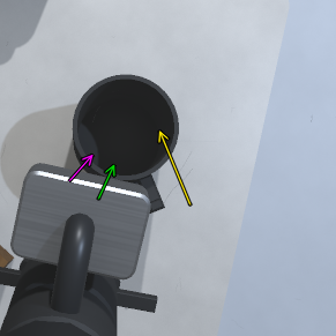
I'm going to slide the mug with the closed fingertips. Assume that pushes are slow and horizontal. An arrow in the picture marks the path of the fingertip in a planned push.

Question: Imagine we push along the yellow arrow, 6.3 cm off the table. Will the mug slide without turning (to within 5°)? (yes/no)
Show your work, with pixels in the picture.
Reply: The push goes from [190, 204] to [160, 131].
In the picture, it goes mostly up.
The center of mass is at [123, 142].
The push's line passes right of the center of mass.
Pushing up, right of the center of mass, turns it counterclockwise.
Answer: no
